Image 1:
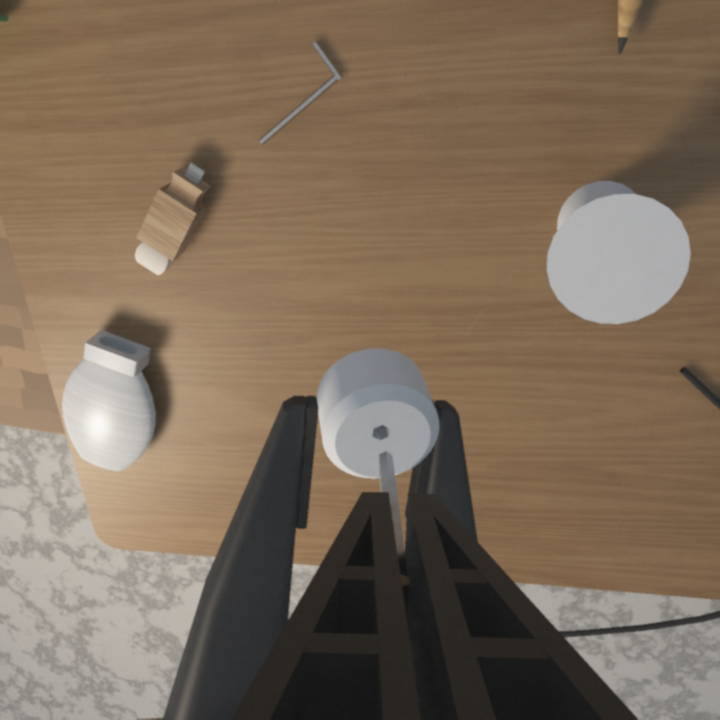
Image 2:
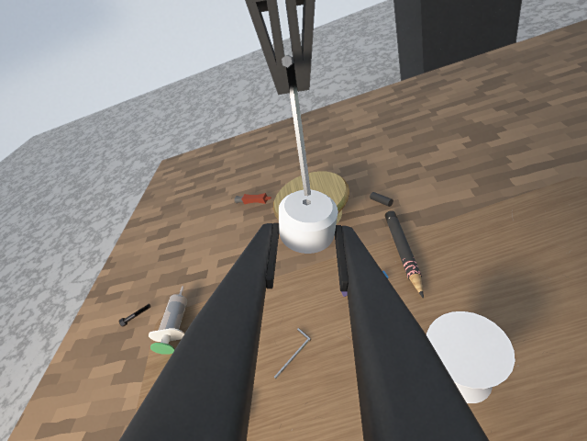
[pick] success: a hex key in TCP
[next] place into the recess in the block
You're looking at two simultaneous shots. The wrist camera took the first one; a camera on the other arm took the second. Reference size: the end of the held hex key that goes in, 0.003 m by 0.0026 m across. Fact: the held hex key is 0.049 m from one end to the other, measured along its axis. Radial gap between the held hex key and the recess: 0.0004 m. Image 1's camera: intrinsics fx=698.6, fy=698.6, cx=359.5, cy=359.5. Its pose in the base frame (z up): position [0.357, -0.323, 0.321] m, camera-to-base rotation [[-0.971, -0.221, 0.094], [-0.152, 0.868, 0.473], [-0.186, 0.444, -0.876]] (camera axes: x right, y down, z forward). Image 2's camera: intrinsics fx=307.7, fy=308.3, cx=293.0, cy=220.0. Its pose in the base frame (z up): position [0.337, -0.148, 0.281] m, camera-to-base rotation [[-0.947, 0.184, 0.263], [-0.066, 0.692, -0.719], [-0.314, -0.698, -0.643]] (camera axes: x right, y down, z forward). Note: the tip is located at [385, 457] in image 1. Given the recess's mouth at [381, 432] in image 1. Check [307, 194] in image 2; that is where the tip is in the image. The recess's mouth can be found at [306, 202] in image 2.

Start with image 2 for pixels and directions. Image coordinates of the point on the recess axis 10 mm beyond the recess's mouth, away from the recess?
[307, 183]
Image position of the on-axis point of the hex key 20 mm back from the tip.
[300, 144]
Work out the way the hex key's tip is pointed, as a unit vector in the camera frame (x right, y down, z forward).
[0.15, 0.87, 0.46]
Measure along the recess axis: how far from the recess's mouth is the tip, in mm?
5.7 mm
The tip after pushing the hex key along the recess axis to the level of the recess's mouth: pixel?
[307, 205]
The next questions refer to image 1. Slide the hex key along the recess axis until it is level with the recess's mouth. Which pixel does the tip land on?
[380, 439]
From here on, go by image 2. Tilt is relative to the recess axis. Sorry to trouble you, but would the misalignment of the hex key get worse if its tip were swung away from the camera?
No
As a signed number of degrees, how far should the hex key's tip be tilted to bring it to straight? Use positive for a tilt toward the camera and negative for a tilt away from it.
-18°
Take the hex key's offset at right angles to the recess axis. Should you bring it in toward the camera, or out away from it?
Out away from it
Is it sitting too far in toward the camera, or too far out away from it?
Too far in toward the camera
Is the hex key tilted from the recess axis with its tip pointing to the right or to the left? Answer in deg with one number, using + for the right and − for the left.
10
